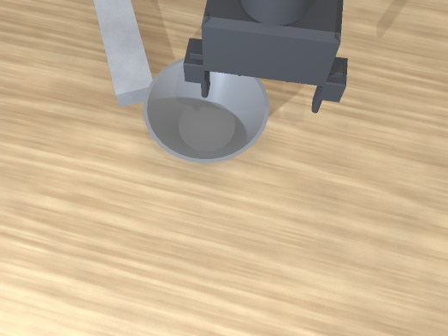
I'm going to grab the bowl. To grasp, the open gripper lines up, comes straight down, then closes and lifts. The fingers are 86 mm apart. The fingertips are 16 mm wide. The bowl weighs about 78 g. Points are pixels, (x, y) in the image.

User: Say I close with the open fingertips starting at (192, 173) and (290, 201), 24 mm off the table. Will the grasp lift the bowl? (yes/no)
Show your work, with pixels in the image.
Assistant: Way in: a finger hits the bowl at (188, 156).
Answer: no
